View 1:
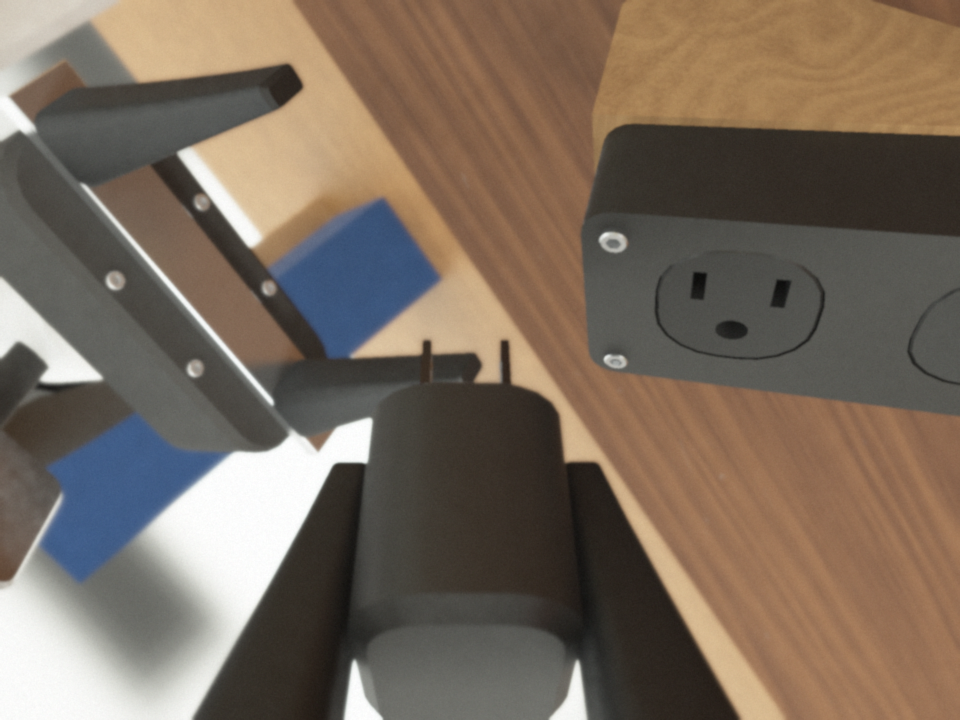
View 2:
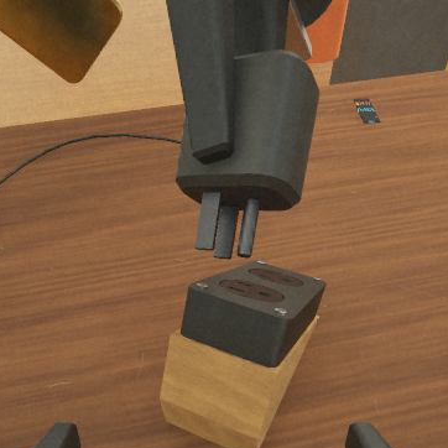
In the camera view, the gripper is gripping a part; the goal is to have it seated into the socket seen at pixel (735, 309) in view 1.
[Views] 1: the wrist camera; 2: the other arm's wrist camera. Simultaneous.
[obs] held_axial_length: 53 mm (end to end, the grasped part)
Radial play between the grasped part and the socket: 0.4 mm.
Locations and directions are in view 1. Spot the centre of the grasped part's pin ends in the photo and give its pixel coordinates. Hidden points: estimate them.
(465, 372)

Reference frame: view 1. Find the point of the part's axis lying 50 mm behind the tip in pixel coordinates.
(465, 661)

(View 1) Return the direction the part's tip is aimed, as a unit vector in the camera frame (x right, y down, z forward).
[0.00, -0.72, 0.70]

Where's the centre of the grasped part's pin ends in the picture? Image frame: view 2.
(227, 255)

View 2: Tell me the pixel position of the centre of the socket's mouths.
(252, 290)

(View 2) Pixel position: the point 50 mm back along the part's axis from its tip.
(253, 91)

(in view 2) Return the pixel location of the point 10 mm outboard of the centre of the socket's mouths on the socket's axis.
(257, 267)

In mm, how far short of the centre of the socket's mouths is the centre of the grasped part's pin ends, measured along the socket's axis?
19.4 mm

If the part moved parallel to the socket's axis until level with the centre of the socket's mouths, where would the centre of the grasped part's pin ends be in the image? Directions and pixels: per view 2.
(215, 311)

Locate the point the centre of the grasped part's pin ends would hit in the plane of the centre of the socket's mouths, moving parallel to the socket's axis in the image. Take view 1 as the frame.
(493, 285)

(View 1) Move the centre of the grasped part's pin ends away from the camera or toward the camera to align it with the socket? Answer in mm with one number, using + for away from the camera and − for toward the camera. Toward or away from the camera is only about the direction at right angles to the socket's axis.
-6.6

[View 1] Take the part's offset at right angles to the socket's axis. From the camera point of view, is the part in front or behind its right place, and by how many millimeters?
Behind, 6.6 mm

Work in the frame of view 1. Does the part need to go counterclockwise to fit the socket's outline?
Yes

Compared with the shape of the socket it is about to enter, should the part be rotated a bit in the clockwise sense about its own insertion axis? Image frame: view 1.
No

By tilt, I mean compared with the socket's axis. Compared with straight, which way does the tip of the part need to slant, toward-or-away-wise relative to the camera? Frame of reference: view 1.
Toward the camera

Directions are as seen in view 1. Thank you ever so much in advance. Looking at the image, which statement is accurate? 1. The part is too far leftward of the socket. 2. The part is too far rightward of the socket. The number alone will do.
1

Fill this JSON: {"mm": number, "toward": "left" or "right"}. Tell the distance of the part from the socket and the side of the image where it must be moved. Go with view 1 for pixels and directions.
{"mm": 41.9, "toward": "right"}
